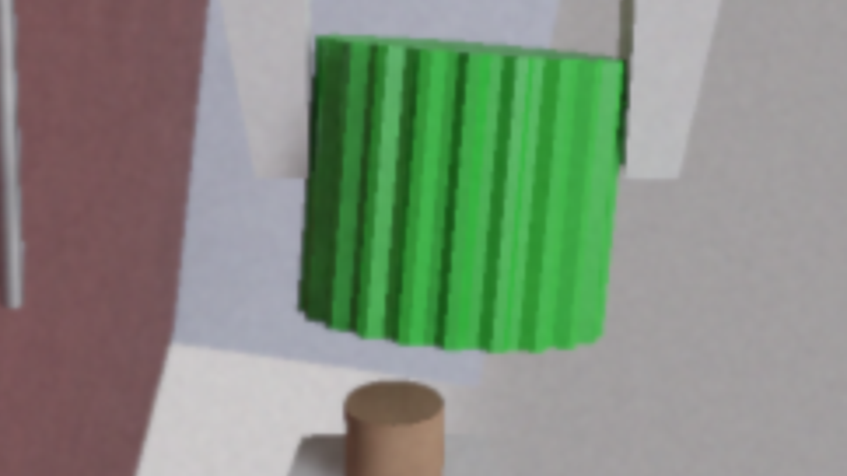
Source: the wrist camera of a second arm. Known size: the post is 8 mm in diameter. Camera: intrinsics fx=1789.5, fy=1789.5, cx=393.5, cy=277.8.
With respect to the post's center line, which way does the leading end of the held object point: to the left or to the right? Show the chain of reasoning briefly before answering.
Leading end at x=449, y=319
20 mm back along its center line: x=471, y=60
If it were straight, that would be at x=452, y=71
The difference has a component of 19.5 px to the right
At about 13.46 px/mm, that's 19.5 / 13.46 = 1.4 mm
Its tail end leans asin(1.4 / 20) = 4° that way, so its leading end points to the left
So: left
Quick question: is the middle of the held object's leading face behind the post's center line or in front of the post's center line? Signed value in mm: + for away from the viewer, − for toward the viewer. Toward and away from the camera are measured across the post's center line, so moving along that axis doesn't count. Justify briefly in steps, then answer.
Leading end at x=449, y=319, post at x=394, y=402
Gap along the axis ≈ 7.3 mm
Pushed straight on, it lands at x=448, y=403
Its miss has a component of 1.0 px toward the viewer
Scale that way ≈ 5.87 px/mm
Offset = 1.0 / 5.87 = 0.2 mm
So: -0.2
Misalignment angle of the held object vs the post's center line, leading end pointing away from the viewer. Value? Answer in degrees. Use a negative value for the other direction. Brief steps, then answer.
If it were straight, the held object would be seen about 65° from end-on
It's seen about 79° from end-on
Its tail end leans 79 - 65 = 14° away from the viewer, so its leading end points toward the viewer
So: -14
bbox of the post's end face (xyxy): [344, 379, 444, 425]
